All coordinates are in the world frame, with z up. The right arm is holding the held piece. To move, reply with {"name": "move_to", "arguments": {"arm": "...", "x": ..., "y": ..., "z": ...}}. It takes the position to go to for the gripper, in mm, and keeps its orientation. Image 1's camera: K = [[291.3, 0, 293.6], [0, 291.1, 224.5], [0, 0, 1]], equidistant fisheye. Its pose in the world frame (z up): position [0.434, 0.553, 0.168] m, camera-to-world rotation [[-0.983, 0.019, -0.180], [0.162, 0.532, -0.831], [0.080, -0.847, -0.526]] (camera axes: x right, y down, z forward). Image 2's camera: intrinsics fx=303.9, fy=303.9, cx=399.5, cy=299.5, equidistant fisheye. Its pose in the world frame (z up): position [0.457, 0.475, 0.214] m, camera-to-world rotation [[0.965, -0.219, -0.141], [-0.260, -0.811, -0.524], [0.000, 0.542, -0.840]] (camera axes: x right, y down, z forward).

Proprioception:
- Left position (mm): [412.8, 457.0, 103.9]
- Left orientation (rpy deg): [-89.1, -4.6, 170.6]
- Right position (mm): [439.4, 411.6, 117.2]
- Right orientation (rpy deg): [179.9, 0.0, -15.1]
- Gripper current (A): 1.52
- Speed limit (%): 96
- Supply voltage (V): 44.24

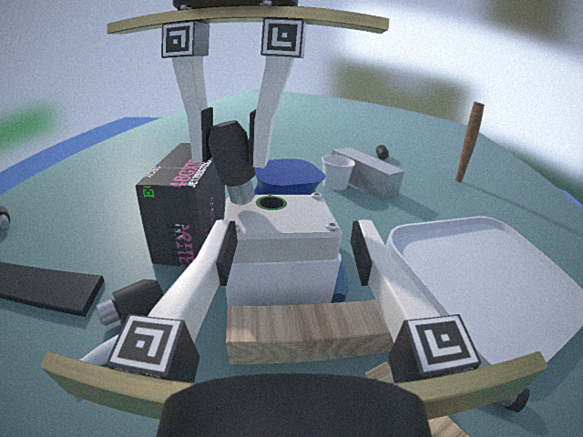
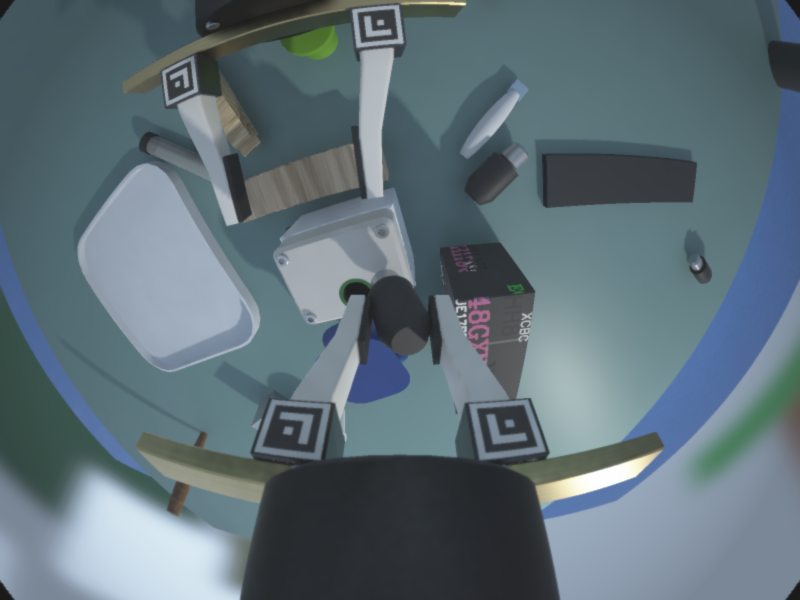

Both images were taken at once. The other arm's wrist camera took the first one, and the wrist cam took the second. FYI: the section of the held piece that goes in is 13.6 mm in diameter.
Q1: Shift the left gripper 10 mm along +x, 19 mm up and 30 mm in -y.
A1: {"name": "move_to", "arguments": {"arm": "left", "x": 422.8, "y": 427.0, "z": 122.9}}

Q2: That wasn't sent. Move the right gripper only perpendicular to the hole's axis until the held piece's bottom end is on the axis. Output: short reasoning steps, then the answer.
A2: Now at [439.4, 411.6, 117.2]
Move by [-16.0, -6.3, 0.0]
x: 439.4 - 16.0 = 423.4
y: 411.6 - 6.3 = 405.3
z: 117.2 + 0.0 = 117.2
Final answer: {"name": "move_to", "arguments": {"arm": "right", "x": 423.4, "y": 405.3, "z": 117.2}}
